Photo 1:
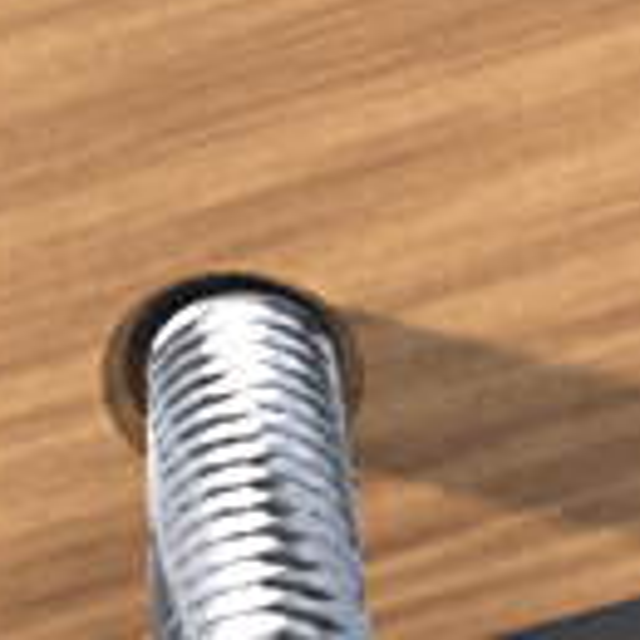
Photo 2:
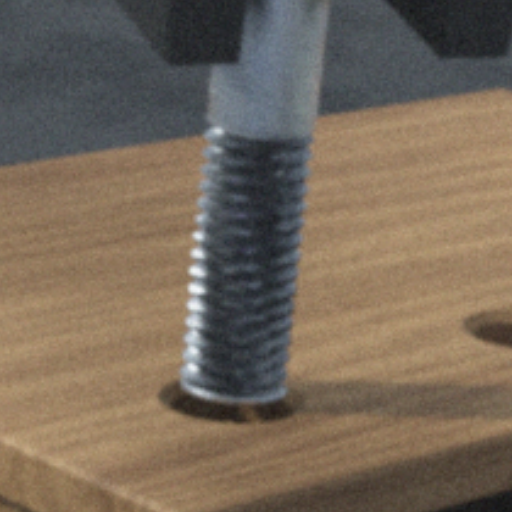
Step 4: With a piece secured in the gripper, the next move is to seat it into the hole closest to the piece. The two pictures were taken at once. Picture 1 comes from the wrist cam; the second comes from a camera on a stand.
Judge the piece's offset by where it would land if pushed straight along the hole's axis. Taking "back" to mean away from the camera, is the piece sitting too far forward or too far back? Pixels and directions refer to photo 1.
too far forward
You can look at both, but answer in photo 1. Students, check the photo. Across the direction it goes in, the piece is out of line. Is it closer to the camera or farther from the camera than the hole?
Closer
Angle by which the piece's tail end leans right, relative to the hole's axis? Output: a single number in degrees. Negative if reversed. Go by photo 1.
3
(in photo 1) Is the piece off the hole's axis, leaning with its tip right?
no
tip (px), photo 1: (240, 366)
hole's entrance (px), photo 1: (232, 379)
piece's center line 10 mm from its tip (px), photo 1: (253, 541)
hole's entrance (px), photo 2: (232, 398)
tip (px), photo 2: (232, 390)
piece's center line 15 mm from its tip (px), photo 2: (253, 194)
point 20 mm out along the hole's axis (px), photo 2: (248, 136)
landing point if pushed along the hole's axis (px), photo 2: (232, 394)
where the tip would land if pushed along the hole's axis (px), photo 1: (240, 361)
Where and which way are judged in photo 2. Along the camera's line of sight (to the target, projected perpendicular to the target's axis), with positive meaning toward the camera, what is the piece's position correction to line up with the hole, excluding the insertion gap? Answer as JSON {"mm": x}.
{"mm": 1.0}
